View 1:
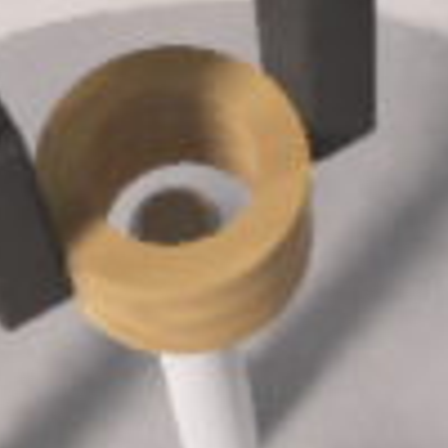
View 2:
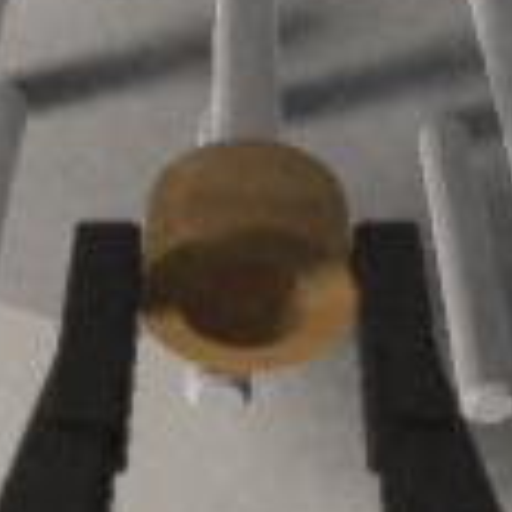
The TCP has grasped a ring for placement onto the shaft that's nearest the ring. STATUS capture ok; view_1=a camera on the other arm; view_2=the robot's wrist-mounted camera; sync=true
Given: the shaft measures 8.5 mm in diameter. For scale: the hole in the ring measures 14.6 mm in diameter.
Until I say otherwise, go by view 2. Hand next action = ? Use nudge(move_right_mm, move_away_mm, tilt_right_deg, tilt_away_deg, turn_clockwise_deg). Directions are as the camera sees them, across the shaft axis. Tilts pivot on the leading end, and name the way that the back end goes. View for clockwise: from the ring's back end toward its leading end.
nudge(0.0, -1.9, 0, 0, 0)
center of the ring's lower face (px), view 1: (185, 237)
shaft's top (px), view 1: (174, 222)
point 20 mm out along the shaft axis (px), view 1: (152, 115)
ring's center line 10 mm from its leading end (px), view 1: (175, 188)
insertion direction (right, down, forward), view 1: [-0.01, 0.37, 0.93]
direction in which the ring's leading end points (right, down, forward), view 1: [-0.01, 0.36, 0.93]
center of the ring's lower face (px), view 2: (247, 212)
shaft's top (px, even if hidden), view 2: (246, 198)
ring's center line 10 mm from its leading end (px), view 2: (247, 276)
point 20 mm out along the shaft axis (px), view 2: (246, 331)
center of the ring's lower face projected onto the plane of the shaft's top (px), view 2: (247, 211)
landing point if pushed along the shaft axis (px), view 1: (185, 238)
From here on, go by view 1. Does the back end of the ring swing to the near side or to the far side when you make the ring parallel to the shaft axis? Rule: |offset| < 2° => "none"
none
